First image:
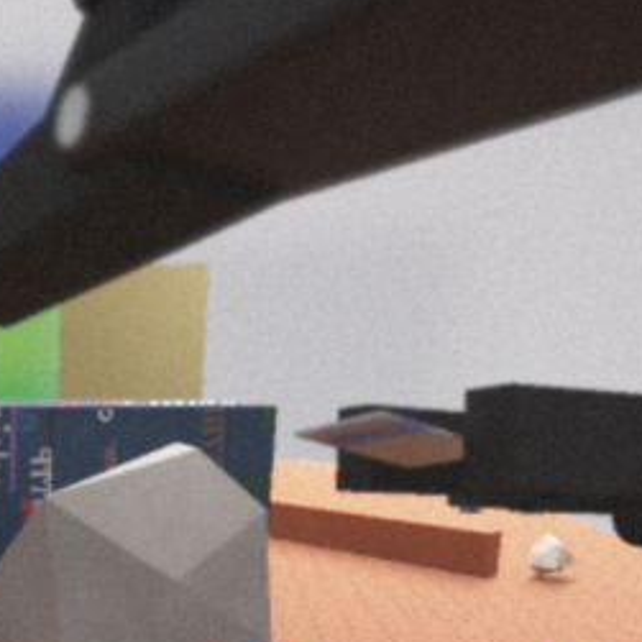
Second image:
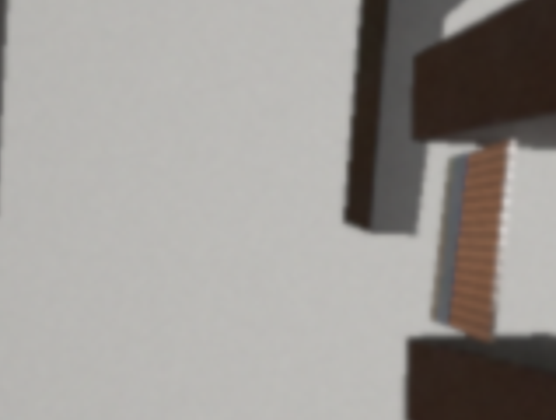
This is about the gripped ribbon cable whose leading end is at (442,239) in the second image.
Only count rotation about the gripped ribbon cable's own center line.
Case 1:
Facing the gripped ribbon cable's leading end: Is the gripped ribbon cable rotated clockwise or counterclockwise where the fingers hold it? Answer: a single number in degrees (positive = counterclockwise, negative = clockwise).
+5

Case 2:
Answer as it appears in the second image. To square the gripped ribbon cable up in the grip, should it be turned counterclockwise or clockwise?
counterclockwise

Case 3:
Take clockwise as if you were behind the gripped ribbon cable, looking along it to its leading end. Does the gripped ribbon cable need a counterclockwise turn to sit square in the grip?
yes

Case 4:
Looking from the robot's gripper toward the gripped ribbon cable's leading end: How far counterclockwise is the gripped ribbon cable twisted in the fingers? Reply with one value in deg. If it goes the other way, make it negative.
-5
